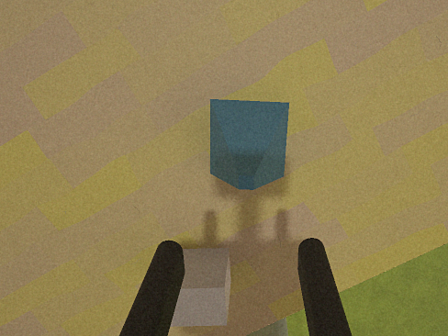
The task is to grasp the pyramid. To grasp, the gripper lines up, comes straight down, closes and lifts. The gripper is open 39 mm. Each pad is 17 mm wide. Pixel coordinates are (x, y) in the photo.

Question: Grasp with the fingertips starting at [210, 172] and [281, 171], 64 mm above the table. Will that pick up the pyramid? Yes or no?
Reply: Yes
